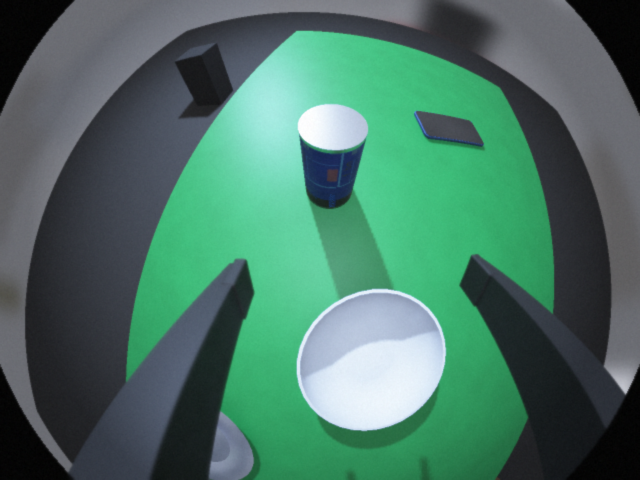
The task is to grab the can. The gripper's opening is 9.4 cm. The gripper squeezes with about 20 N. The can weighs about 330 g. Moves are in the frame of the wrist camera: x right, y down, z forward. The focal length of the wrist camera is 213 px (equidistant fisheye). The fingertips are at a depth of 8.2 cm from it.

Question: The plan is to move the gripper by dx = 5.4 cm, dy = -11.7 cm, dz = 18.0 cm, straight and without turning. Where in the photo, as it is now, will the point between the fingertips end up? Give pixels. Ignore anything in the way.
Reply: [375, 161]

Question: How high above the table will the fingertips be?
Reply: 4.2 cm

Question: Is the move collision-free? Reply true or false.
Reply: false
